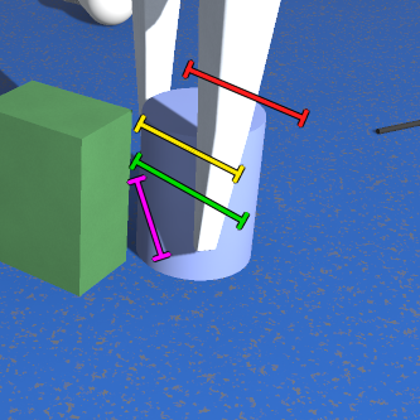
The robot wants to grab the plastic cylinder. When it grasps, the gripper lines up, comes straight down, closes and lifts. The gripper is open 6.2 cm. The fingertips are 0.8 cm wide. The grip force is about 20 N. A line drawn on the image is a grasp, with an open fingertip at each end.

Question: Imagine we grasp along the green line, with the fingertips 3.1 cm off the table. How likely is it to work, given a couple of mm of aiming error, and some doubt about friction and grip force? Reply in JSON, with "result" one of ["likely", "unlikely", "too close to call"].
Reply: {"result": "likely"}
